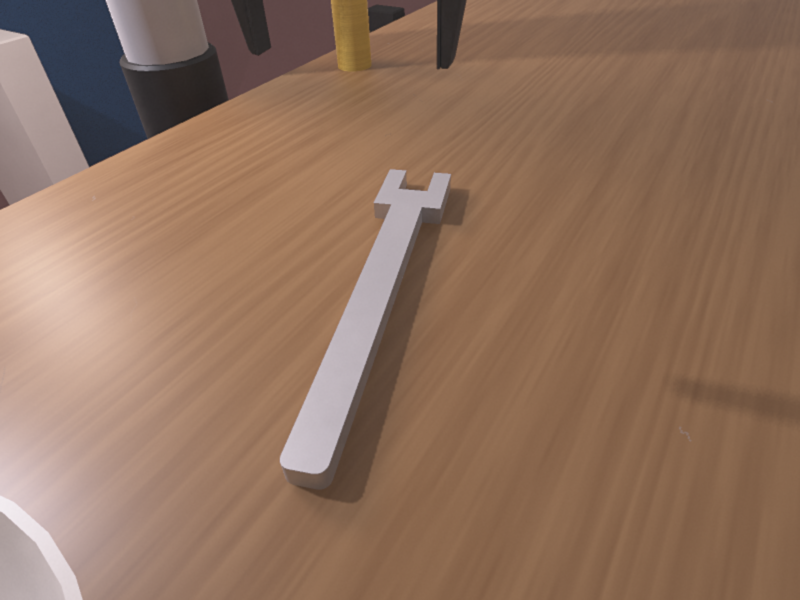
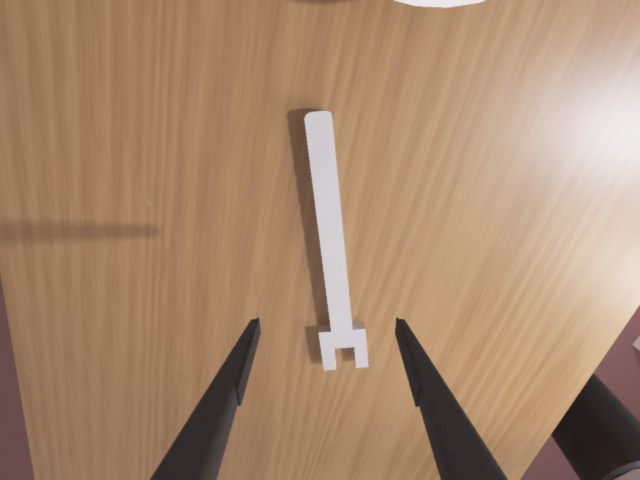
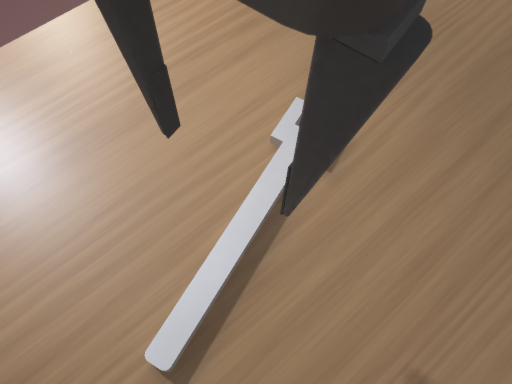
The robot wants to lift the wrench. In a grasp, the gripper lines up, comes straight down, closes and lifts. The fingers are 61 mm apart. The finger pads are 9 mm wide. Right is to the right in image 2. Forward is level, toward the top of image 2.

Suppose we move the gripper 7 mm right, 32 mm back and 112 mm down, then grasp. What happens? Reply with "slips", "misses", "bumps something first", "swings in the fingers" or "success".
success

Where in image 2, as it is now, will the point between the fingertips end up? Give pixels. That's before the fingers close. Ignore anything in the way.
(335, 270)

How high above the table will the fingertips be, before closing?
7 mm

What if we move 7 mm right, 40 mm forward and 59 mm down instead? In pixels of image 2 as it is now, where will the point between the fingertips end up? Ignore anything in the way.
(340, 201)

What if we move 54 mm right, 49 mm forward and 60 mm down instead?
(425, 187)

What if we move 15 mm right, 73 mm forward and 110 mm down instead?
(350, 131)

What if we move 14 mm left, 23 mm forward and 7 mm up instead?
(292, 289)

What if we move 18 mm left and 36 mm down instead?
(293, 283)

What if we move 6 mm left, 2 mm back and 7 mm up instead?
(313, 339)
